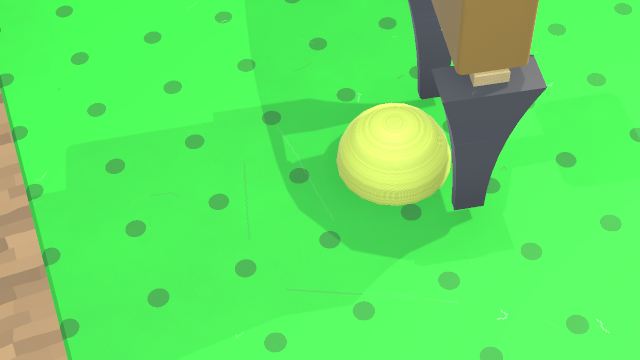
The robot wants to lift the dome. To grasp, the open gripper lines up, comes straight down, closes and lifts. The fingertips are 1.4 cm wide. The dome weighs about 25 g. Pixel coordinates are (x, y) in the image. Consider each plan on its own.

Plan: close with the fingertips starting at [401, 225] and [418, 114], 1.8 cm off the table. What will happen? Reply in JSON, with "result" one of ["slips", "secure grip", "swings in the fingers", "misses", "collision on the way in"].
{"result": "collision on the way in"}

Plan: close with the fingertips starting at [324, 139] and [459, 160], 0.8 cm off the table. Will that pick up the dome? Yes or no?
Yes
